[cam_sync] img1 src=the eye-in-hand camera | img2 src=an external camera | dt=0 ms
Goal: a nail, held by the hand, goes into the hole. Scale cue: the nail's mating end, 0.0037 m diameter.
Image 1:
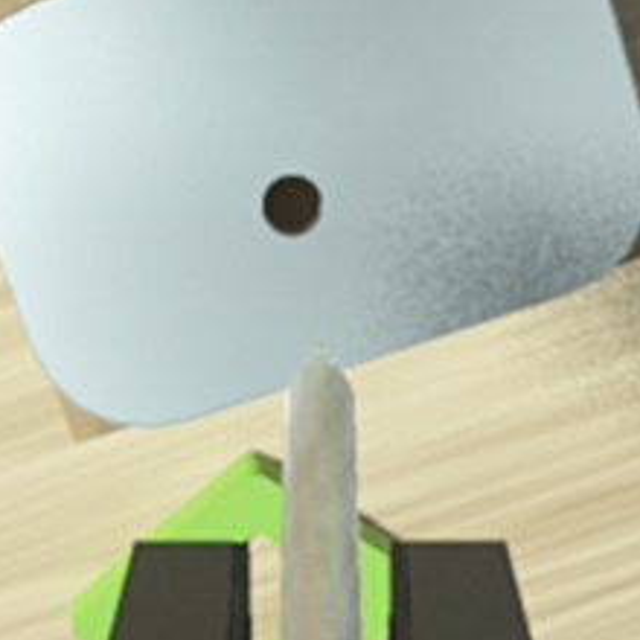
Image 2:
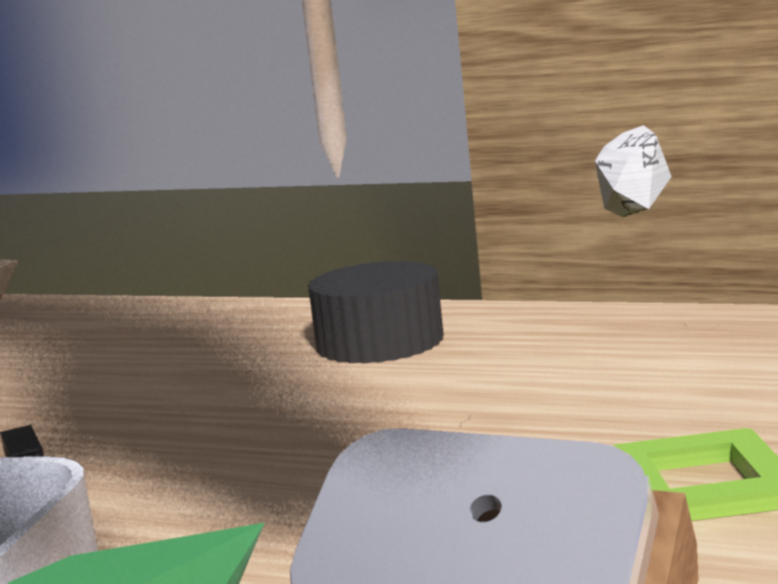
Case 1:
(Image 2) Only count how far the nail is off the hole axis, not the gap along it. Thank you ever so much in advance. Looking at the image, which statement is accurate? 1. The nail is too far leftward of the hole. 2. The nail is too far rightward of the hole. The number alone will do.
1
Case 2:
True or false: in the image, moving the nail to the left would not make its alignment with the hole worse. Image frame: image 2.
False
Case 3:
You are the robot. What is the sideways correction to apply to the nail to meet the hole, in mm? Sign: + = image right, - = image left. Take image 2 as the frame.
+0.8 mm
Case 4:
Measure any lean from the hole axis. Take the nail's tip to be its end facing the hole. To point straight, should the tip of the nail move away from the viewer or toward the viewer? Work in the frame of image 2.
away
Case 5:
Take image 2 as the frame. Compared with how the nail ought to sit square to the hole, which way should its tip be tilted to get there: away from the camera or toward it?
Away from the camera
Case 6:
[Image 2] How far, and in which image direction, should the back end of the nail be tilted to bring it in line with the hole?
15° to the left
